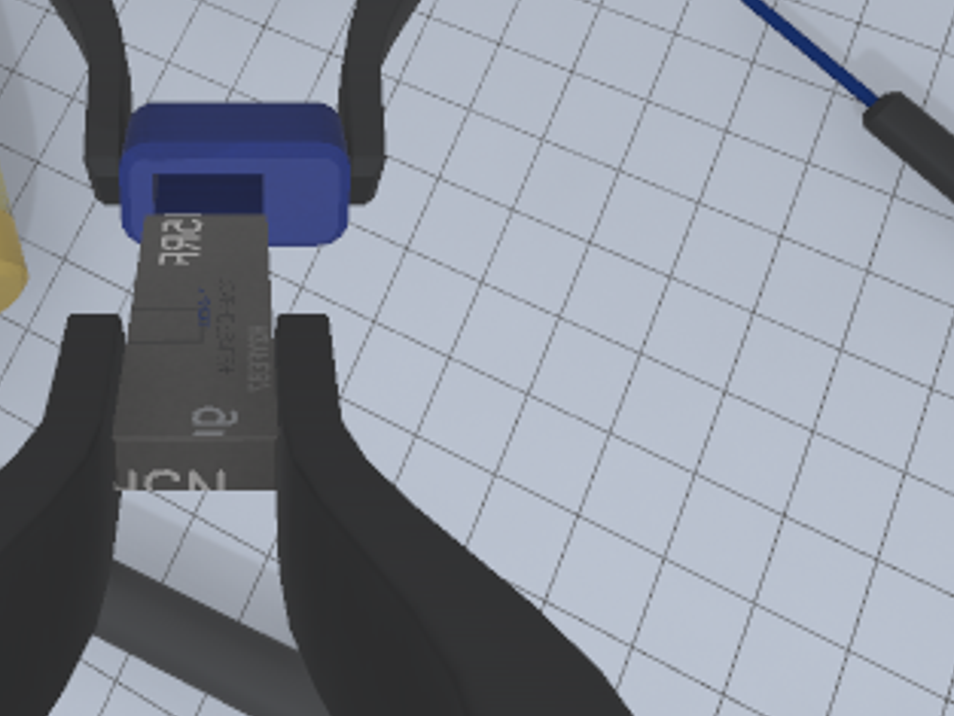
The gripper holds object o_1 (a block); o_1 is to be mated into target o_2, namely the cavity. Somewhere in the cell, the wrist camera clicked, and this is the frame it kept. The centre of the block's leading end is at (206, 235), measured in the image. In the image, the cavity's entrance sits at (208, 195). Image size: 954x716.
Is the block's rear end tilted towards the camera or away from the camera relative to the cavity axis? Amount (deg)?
0 degrees
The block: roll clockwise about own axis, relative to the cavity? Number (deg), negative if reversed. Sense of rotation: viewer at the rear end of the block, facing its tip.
0
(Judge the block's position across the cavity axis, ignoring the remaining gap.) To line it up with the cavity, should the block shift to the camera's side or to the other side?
the other side
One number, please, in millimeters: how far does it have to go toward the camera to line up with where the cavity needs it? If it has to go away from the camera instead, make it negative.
-5 mm
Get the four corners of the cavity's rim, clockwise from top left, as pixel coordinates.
(152, 173), (264, 173), (263, 217), (153, 217)
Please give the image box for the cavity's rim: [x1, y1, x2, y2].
[152, 173, 264, 217]
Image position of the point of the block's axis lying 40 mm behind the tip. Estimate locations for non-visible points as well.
(196, 444)
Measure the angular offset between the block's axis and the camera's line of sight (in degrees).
29 degrees
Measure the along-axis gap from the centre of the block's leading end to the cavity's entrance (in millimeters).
21 mm
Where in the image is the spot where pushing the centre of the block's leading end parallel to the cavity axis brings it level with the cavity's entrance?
(210, 162)
